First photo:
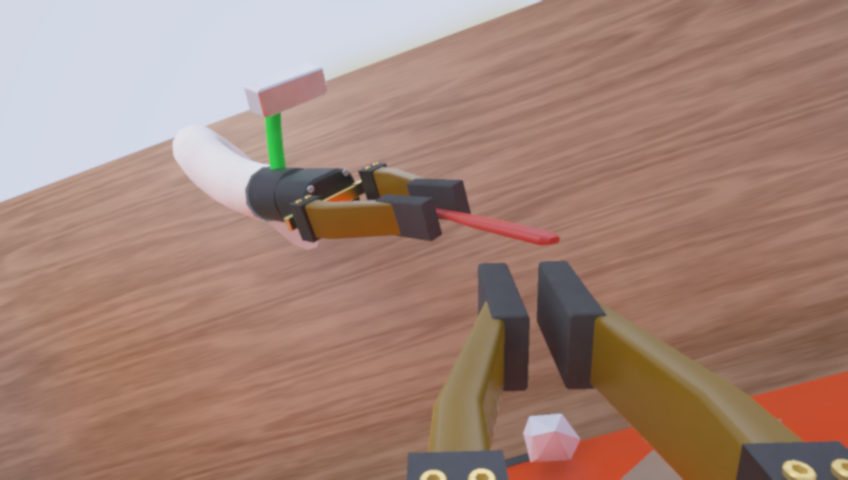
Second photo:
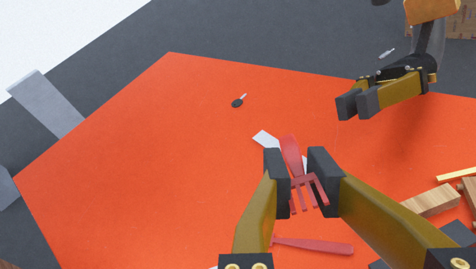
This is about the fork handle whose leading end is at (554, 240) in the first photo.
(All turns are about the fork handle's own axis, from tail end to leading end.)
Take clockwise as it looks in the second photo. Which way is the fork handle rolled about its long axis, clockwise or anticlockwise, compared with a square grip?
anticlockwise
